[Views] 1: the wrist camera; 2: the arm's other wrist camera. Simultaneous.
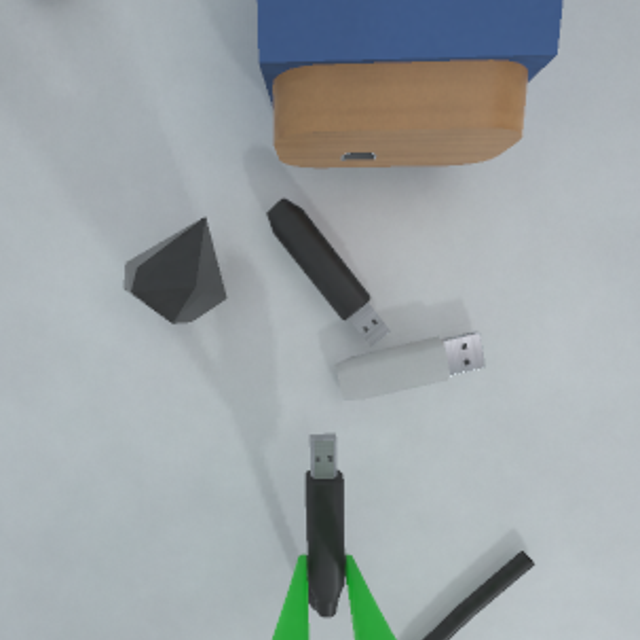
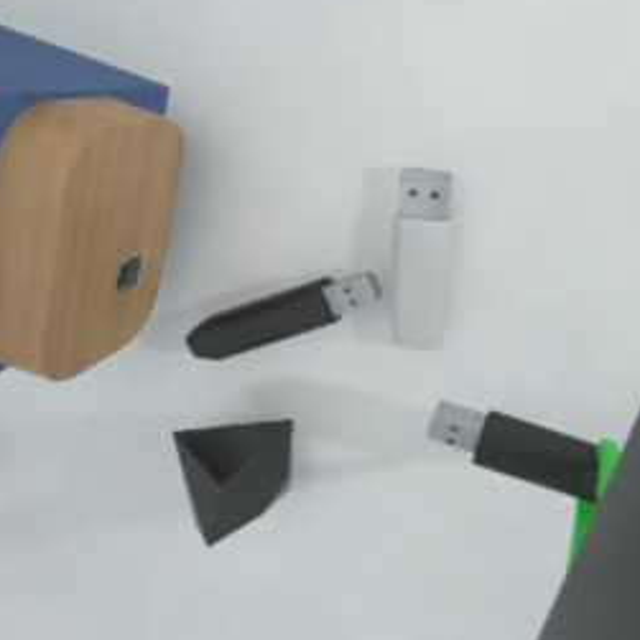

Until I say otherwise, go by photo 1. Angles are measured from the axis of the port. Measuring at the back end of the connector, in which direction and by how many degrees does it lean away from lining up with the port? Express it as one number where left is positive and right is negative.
-2°

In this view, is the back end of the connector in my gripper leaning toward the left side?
No

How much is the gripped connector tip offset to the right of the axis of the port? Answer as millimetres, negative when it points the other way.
-9

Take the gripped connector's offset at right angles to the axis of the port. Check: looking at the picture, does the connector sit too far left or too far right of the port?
Too far left

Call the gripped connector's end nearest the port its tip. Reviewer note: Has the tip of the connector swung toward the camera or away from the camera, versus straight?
The tip has swung 2° away from the camera.

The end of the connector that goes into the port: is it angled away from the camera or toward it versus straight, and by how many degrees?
Away from the camera, 2°

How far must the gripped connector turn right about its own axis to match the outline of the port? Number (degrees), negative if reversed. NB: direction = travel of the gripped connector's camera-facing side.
-3

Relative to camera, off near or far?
Near
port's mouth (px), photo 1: [358, 156]
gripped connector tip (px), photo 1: [323, 437]
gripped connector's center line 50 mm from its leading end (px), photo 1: [326, 587]
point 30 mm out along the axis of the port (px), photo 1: [356, 272]
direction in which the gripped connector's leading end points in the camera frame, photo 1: [-0.03, -0.98, -0.21]
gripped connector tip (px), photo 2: [432, 420]
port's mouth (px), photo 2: [129, 273]
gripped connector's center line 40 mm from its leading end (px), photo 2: [590, 471]
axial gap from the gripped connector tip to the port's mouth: 77 mm
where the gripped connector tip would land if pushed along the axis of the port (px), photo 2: [113, 313]
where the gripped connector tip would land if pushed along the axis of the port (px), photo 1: [324, 153]
